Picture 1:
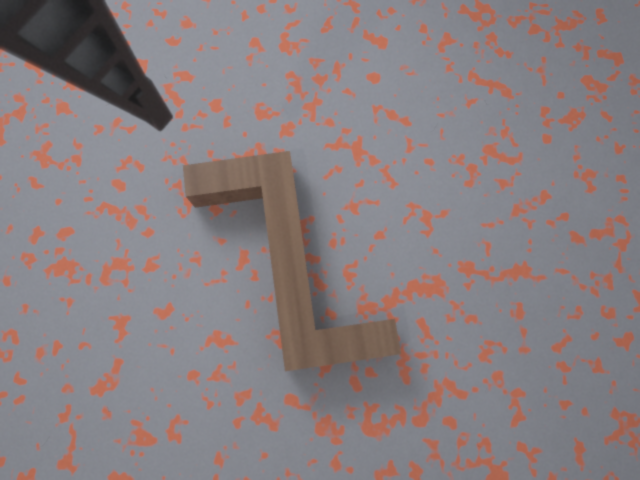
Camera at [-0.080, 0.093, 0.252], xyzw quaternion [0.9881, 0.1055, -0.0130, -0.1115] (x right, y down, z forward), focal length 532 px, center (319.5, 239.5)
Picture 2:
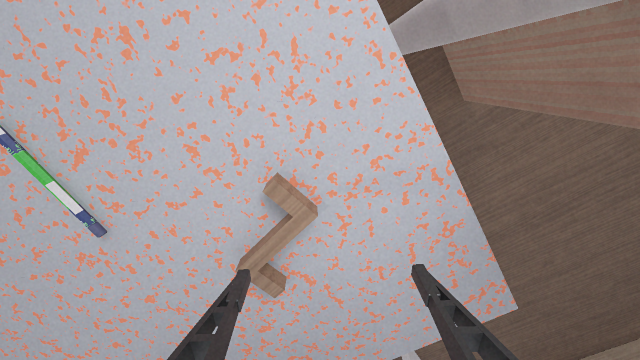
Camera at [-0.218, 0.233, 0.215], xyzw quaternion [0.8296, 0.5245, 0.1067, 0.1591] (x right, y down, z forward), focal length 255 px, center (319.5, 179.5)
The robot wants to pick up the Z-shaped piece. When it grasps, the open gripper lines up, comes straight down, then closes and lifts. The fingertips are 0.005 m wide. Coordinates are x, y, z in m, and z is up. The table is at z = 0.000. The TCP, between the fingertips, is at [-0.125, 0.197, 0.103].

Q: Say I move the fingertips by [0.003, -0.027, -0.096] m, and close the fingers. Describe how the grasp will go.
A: It's held firmly, and lifts cleanly.

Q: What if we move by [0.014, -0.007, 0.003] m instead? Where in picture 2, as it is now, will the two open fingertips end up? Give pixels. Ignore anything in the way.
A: [251, 299] and [408, 295]

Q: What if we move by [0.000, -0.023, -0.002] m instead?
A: [217, 285] and [372, 280]

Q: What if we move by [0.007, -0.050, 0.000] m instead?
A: [184, 311] and [334, 306]

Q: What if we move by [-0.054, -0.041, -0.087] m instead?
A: [199, 169] and [307, 165]

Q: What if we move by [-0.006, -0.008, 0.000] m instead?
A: [232, 271] and [394, 267]

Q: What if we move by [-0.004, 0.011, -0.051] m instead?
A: [277, 215] and [400, 211]

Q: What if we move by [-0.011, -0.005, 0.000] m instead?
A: [232, 263] and [396, 258]

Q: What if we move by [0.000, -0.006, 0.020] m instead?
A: [231, 307] and [414, 301]
